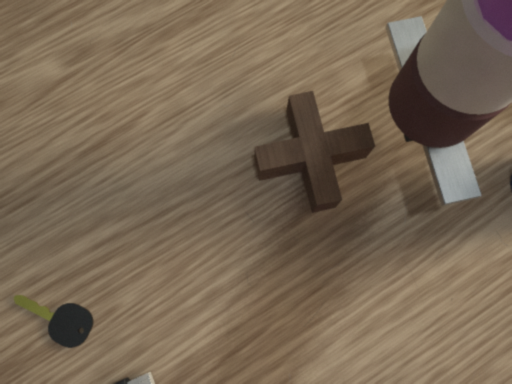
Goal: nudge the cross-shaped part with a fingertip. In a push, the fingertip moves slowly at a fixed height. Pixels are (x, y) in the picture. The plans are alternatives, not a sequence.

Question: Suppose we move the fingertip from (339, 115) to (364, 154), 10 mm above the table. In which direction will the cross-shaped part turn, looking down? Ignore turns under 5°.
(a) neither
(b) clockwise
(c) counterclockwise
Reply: b

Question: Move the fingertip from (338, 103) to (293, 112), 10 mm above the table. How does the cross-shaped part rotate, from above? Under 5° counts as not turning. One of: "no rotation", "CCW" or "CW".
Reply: CCW

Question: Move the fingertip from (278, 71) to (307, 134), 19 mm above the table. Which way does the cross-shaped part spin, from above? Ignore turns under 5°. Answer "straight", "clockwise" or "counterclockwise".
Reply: straight
